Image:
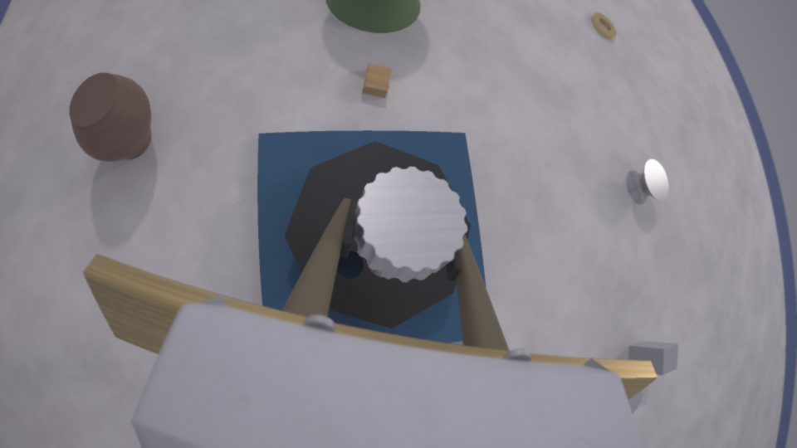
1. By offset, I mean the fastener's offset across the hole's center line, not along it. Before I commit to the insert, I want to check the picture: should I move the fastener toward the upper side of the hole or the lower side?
Move it toward the upper side in the picture.
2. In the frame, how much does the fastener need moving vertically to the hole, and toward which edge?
2.1 mm, toward the top edge
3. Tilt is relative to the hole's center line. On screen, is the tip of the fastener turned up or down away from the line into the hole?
down
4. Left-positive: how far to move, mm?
6.9 mm
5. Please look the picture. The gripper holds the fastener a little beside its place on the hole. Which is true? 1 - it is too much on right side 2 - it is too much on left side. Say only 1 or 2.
1
